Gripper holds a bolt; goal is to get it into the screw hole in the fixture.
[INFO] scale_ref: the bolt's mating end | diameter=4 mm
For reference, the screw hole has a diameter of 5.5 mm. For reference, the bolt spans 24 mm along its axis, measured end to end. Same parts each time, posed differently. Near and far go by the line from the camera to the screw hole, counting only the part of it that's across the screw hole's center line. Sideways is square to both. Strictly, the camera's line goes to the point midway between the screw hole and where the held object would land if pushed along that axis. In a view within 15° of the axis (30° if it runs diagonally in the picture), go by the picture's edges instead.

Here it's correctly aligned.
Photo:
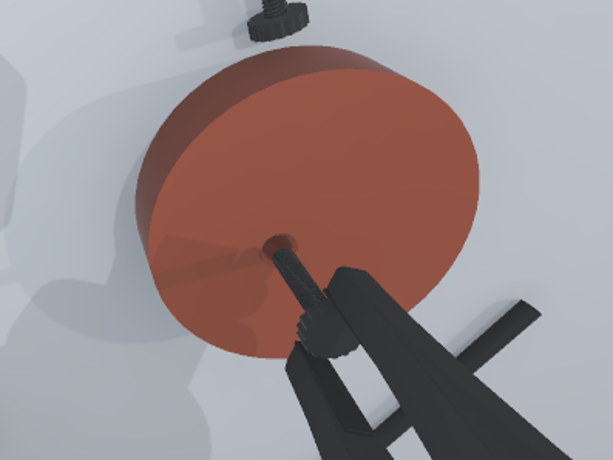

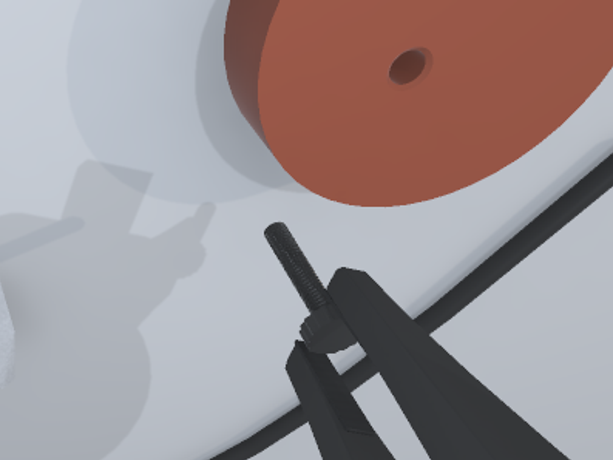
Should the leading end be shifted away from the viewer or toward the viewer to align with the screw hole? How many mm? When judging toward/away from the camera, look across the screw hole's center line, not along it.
toward, 6 mm

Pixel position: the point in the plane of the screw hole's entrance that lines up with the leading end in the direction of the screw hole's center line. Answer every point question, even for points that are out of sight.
(267, 219)

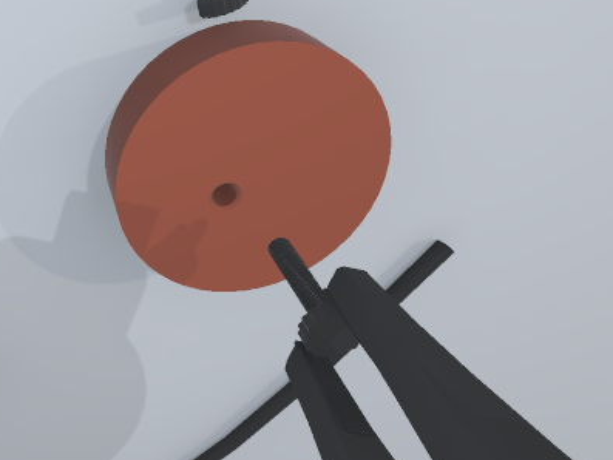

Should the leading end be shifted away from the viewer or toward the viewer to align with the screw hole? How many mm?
away, 2 mm

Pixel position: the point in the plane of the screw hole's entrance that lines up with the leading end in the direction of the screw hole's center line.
(234, 179)

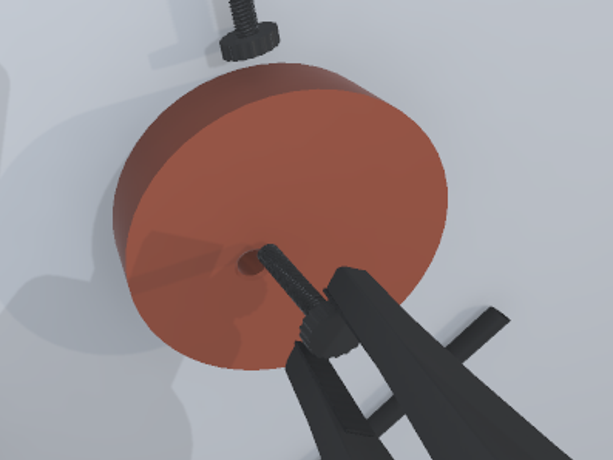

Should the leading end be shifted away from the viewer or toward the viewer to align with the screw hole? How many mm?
away, 3 mm

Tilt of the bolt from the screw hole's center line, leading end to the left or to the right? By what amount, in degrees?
left, 4.3 degrees

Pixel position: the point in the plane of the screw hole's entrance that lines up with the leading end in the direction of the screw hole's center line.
(262, 246)

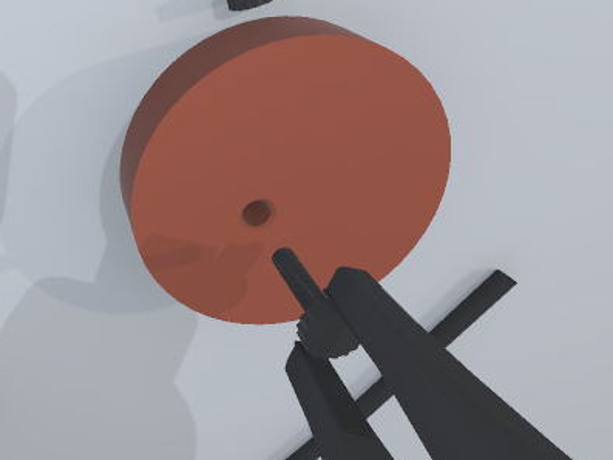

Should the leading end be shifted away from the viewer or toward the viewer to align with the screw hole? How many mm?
toward, 5 mm

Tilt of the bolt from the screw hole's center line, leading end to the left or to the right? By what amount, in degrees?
0.0 degrees

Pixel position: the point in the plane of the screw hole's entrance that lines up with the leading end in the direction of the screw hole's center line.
(266, 233)

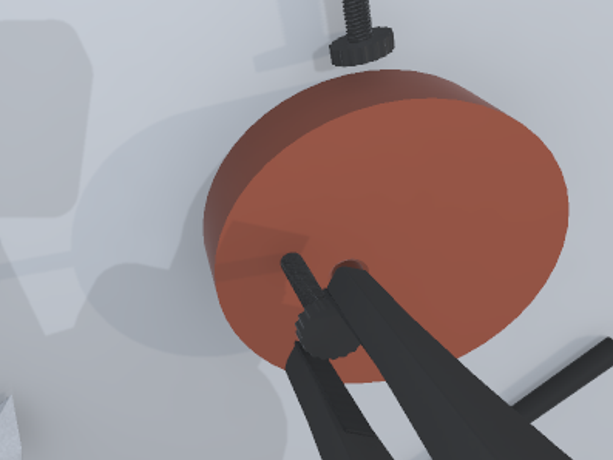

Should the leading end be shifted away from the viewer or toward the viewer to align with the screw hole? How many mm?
away, 8 mm

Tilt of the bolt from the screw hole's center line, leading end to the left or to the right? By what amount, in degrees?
left, 2.7 degrees

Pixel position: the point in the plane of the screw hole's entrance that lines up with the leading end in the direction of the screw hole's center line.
(290, 260)

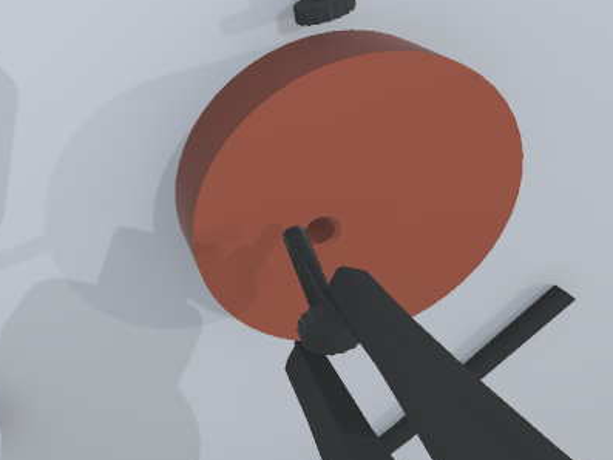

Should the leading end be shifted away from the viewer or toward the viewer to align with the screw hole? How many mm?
away, 7 mm

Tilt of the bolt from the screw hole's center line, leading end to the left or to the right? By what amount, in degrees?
right, 9.9 degrees

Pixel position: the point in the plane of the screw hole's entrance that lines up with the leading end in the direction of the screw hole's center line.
(283, 219)

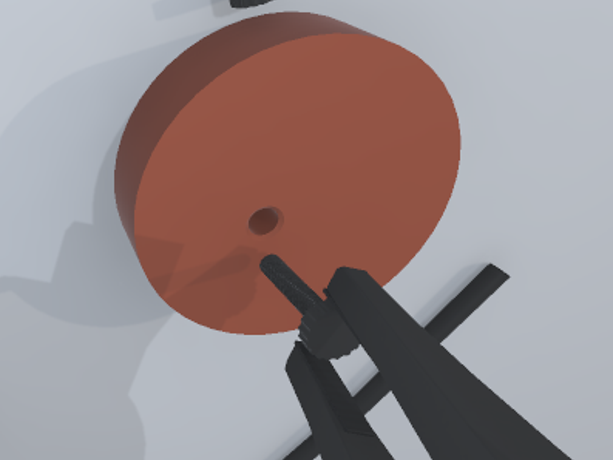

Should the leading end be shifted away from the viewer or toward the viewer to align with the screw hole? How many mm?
toward, 6 mm

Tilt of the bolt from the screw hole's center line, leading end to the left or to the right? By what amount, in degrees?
left, 3.7 degrees

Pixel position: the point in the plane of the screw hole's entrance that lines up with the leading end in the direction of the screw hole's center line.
(263, 255)
